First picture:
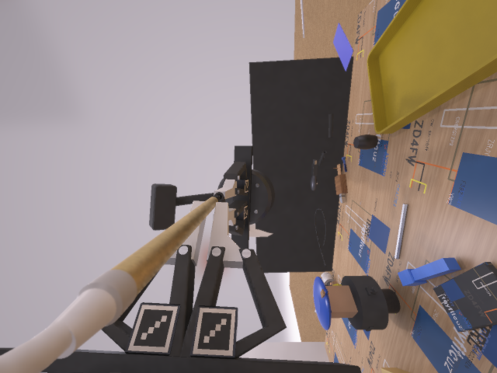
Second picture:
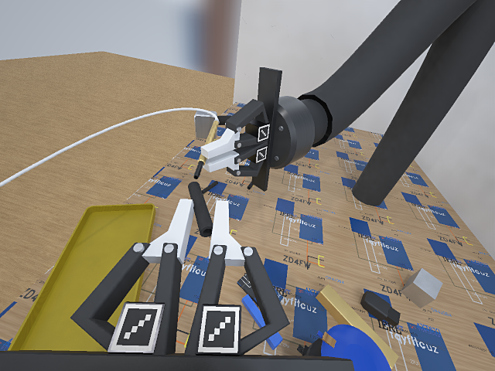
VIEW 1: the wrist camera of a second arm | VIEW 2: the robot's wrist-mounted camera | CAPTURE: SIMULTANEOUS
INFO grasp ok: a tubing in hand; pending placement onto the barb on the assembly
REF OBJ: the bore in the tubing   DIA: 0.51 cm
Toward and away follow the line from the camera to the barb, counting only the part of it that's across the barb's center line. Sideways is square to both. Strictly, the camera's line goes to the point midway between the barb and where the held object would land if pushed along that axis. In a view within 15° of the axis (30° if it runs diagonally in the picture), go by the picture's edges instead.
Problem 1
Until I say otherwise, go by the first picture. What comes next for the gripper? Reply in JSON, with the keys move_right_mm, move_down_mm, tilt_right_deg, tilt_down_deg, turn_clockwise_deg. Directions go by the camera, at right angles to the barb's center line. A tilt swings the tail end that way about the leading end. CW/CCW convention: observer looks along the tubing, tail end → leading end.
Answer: {"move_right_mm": 0.9, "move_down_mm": -1.1, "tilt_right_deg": 2, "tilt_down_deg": -22, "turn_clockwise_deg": 0}
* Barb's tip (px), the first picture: [217, 197]
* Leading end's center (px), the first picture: [218, 196]
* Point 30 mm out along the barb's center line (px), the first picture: [222, 193]
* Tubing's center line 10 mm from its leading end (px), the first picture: [220, 199]
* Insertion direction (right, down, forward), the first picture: [0.01, 0.07, -1.00]
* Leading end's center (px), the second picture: [193, 186]
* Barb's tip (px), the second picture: [195, 177]
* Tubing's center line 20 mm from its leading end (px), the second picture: [198, 203]
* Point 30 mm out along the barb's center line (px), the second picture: [186, 203]
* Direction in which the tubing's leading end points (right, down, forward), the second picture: [-0.37, -0.56, 0.74]
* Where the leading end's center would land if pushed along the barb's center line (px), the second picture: [197, 176]
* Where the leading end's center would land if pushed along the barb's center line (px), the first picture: [216, 198]
